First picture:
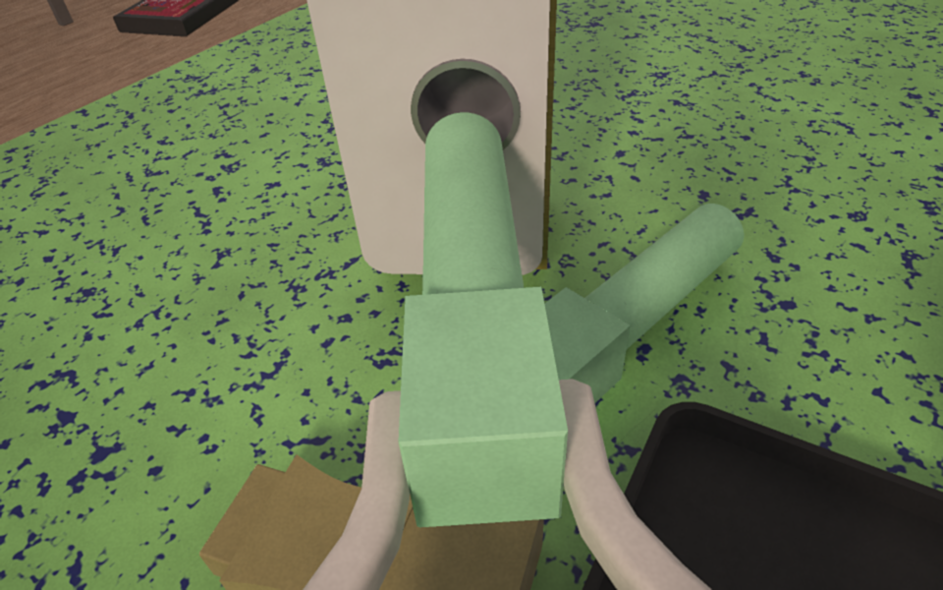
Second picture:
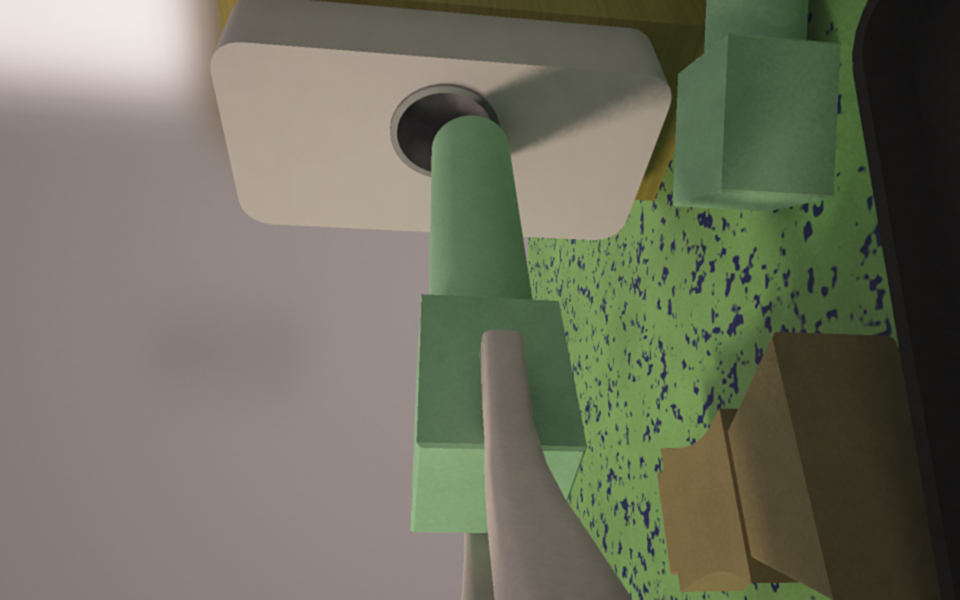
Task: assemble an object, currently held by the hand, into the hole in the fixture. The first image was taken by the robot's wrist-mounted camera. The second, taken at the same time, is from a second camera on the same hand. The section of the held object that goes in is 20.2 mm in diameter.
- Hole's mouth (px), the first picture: [465, 114]
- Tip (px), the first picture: [463, 148]
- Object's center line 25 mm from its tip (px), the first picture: [467, 201]
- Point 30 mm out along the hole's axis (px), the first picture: [453, 177]
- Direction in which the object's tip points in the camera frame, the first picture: [-0.04, -0.67, 0.74]
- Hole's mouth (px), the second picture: [445, 135]
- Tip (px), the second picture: [470, 151]
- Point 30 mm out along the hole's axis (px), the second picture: [446, 212]
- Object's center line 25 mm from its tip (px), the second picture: [474, 206]
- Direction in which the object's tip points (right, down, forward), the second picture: [-0.04, -0.67, 0.74]
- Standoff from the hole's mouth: 6 mm
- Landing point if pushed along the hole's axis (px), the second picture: [470, 138]
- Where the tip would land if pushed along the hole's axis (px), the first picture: [465, 136]
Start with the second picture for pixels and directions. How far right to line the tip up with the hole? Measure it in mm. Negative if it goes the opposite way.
-6
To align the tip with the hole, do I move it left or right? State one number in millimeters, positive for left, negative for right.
+6
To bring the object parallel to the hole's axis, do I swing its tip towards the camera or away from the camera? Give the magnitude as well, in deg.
7° towards
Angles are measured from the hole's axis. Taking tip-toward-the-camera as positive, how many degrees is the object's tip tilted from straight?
-7 degrees
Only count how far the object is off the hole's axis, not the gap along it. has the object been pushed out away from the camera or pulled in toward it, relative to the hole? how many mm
pushed out away from the camera, 1 mm
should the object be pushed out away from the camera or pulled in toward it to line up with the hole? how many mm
pulled in toward the camera, 1 mm
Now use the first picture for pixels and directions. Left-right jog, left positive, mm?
1 mm
